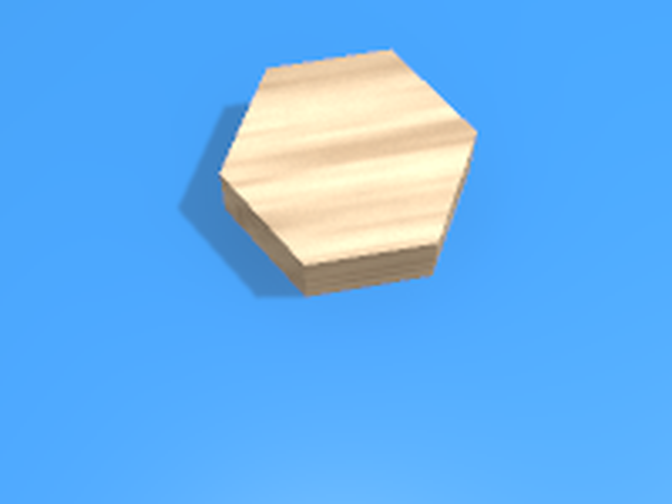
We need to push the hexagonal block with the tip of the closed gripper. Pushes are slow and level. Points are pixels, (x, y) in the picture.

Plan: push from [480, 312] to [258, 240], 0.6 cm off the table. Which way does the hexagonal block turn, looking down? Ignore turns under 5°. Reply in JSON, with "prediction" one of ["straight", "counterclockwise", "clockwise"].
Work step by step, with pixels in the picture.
In the picture, it goes mostly left.
The center of mass is at [348, 171]. Projected to the push's height, it's at [348, 177].
The push's line passes below the center of mass.
Pushing left, below the center of mass, turns it clockwise.
Answer: {"prediction": "clockwise"}
